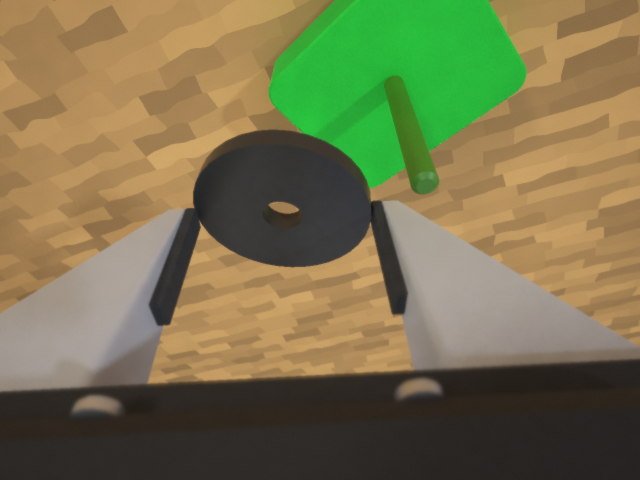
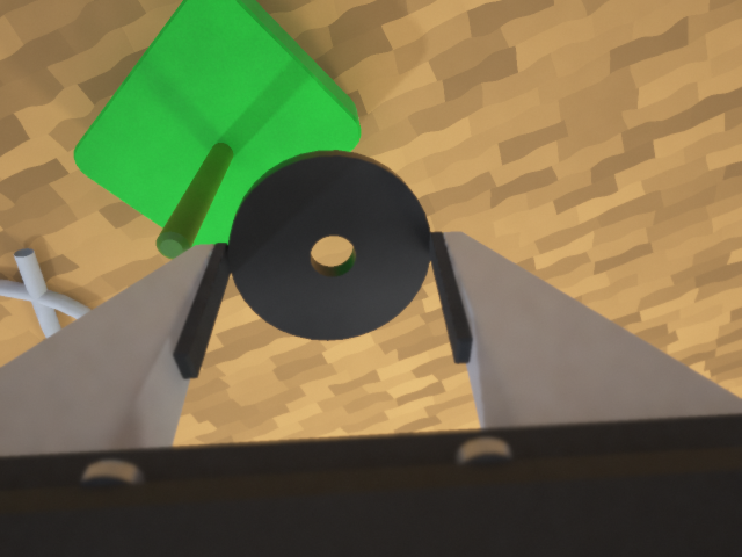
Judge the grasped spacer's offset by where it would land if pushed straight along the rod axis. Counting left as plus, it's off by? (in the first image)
34.4 mm
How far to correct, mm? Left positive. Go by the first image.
-34.4 mm
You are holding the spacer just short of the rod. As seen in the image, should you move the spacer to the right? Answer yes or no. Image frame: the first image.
Yes
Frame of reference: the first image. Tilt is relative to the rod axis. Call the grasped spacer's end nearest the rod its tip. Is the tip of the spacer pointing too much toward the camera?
Yes
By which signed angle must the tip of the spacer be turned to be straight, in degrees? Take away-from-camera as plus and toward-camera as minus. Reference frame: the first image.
+6°
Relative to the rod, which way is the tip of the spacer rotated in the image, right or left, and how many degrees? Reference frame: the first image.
Right, 4 degrees
